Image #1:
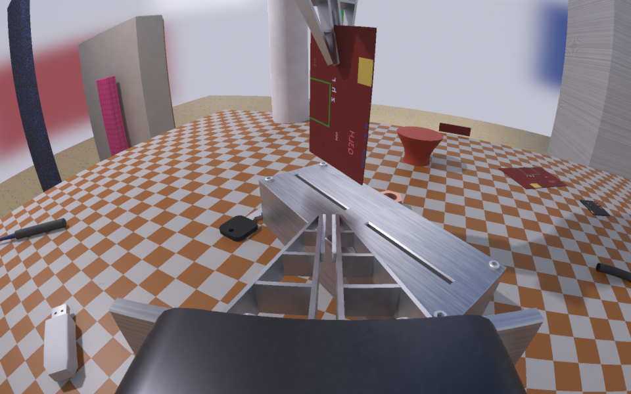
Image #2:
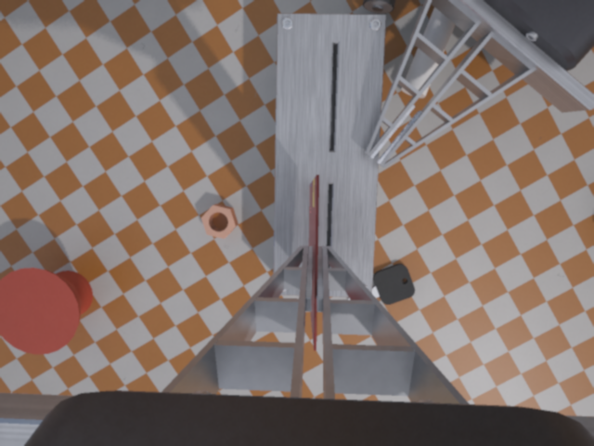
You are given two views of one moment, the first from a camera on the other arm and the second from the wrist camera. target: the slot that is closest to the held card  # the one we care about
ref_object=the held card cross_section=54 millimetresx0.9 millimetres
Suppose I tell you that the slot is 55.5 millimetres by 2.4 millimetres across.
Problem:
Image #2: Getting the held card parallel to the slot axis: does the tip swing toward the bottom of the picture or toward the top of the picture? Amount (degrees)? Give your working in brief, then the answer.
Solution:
Tip at (309, 236)
50 mm back along its center line: (312, 248)
If it were straight, that would be at (309, 258)
The difference has a component of 9.2 px toward the top of the picture
At about 2.47 px/mm, that's 9.2 / 2.47 = 3.7 mm
Its rear end leans asin(3.7 / 50) = 4° that way, so its tip points toward the bottom of the picture
Final answer: up, 4 degrees

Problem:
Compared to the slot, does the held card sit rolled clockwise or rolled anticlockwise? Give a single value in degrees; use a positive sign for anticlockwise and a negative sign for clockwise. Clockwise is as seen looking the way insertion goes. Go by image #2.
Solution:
1

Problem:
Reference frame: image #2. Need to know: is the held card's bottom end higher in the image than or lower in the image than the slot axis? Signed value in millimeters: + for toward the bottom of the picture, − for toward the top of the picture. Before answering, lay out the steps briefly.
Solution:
Tip at (309, 236), slot at (329, 234)
Gap along the axis ≈ 13.7 mm
Pushed straight in, it lands at (309, 232)
Its miss has a component of 1.7 px toward the top of the picture
Scale that way ≈ 1.77 px/mm
Offset = 1.7 / 1.77 = 1.0 mm
Final answer: -1.0

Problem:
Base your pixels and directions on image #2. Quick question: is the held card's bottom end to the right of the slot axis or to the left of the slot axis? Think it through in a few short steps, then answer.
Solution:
Tip at (309, 236), slot at (329, 234)
Gap along the axis ≈ 13.7 mm
Pushed straight in, it lands at (309, 232)
Its miss has a component of 19.4 px to the left
Scale that way ≈ 1.8 px/mm
Offset = 19.4 / 1.8 = 10.8 mm
Final answer: left
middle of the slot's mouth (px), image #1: (318, 189)
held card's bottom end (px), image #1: (333, 166)
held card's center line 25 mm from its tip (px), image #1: (335, 129)
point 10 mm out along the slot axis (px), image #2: (329, 237)
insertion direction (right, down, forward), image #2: [0.03, -0.14, 0.99]
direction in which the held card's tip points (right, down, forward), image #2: [0.01, -0.06, 1.00]
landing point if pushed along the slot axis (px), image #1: (333, 186)

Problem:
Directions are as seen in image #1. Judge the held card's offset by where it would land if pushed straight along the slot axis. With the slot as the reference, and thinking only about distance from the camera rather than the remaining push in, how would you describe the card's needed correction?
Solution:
Closer to the camera

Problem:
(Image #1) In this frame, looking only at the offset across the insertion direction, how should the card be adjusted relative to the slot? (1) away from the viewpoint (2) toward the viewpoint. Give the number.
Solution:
2
